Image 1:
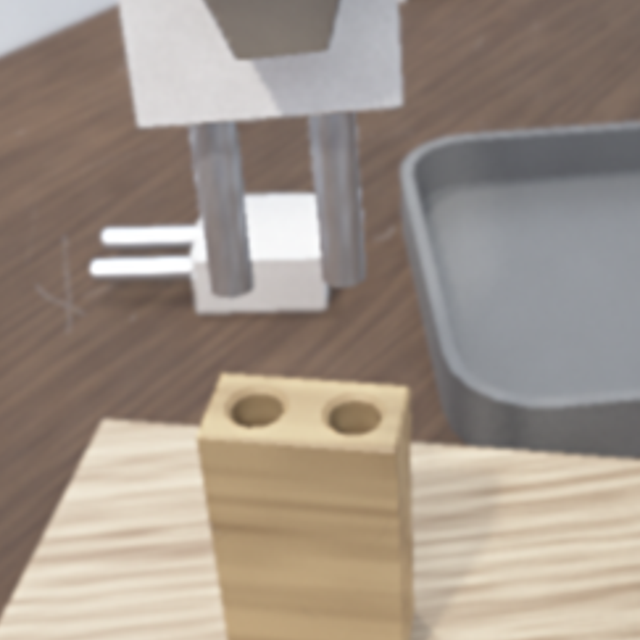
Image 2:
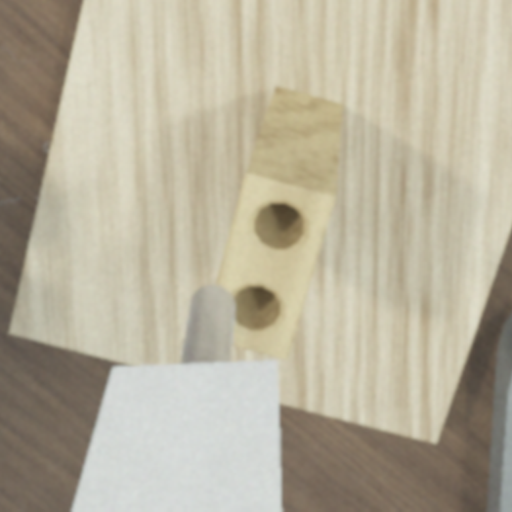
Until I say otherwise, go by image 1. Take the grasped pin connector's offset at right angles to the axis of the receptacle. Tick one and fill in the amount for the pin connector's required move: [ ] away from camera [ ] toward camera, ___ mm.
Away from camera, 3.5 mm

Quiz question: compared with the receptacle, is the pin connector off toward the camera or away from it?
Toward it

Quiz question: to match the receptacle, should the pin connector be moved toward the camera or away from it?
Away from it

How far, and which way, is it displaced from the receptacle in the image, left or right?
0.7 mm left

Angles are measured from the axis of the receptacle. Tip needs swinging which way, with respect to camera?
Away from the camera.

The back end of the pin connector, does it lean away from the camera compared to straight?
Yes

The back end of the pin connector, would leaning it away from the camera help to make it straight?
No

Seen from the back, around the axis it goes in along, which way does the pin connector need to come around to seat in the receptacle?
Clockwise
